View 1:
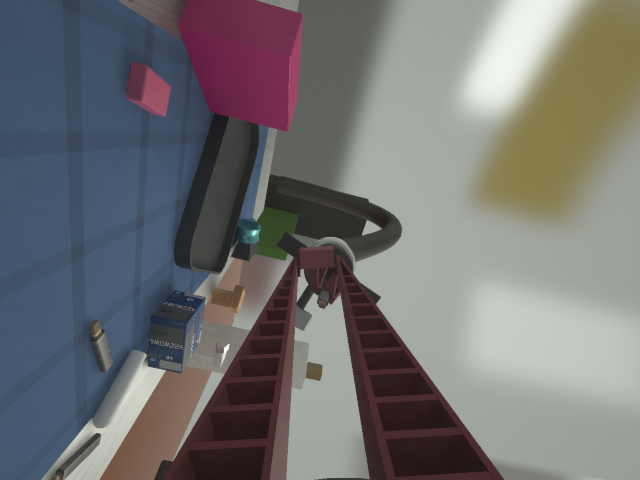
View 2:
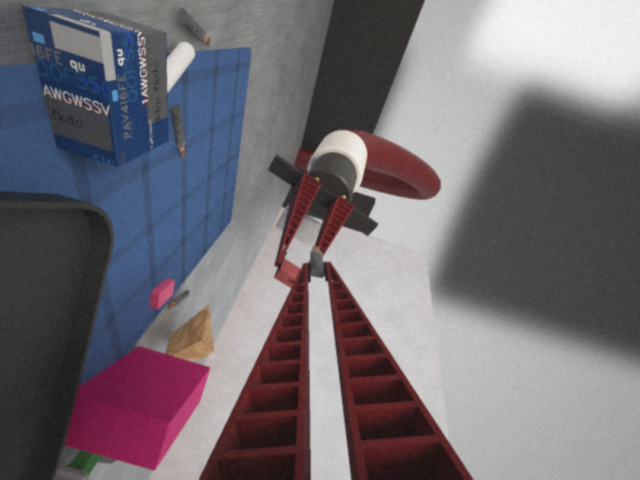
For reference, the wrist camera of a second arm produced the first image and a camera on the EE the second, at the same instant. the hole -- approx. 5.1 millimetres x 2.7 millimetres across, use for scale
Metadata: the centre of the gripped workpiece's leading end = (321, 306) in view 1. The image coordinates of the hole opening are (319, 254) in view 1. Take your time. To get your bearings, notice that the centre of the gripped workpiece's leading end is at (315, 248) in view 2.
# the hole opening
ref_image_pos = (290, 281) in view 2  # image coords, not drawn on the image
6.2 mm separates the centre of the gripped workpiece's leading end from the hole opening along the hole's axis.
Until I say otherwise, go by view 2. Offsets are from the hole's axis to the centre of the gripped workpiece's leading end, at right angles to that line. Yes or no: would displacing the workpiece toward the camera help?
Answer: No
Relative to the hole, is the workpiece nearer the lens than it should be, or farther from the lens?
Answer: Nearer
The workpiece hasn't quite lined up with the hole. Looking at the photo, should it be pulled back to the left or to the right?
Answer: It should be pulled back to the left.
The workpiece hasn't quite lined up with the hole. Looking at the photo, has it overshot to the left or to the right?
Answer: It has overshot to the right.
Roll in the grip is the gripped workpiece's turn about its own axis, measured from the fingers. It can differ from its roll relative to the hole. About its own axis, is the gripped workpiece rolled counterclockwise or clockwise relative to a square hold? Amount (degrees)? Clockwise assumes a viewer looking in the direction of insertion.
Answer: Can't tell exactly from this view: probably between 23 degrees clockwise and 6 degrees counterclockwise. I'd look again from closer, or from another side.
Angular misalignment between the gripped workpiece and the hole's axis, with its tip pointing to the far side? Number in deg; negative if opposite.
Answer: +2
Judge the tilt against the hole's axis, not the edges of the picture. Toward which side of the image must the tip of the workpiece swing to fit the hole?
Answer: Right
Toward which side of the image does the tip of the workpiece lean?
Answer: Left
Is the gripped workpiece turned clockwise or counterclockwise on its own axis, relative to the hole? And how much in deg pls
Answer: Hard to tell from this view: somewhere between 1 degree counterclockwise and 30 degrees counterclockwise. I'd look again from closer, or from another side.
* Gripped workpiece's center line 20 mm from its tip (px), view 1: (323, 299)
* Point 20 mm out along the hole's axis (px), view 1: (319, 250)
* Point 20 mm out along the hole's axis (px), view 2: (286, 296)
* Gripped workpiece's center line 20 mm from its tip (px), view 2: (316, 260)
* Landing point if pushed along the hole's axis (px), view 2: (316, 244)
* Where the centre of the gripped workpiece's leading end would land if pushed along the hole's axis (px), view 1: (322, 309)
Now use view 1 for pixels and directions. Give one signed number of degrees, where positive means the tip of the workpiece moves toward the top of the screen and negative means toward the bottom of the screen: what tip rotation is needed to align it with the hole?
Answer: -3
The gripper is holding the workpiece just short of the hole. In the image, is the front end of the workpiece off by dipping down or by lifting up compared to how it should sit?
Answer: up
